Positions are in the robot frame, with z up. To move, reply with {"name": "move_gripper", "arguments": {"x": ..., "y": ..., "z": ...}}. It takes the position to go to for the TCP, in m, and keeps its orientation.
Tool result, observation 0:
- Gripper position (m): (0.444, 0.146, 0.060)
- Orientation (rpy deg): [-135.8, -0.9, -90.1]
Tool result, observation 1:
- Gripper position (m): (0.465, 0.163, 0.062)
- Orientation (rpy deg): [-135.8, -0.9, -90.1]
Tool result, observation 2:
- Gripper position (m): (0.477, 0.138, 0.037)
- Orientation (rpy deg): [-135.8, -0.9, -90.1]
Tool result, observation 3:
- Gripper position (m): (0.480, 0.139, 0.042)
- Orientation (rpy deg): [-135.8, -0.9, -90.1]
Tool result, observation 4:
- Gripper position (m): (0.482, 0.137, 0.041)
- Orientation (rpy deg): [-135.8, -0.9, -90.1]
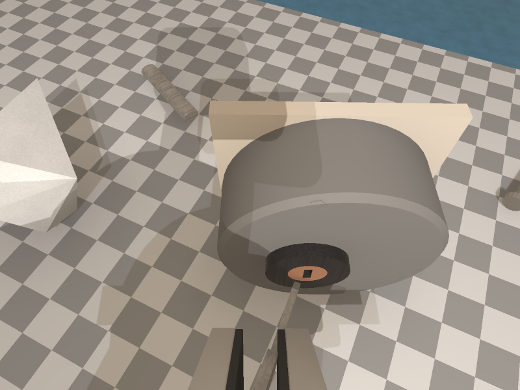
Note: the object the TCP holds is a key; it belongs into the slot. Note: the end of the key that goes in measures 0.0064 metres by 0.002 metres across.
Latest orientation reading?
[-135.8, -0.9, -90.1]
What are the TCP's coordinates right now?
(0.482, 0.137, 0.041)
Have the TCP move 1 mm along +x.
{"name": "move_gripper", "arguments": {"x": 0.483, "y": 0.137, "z": 0.041}}
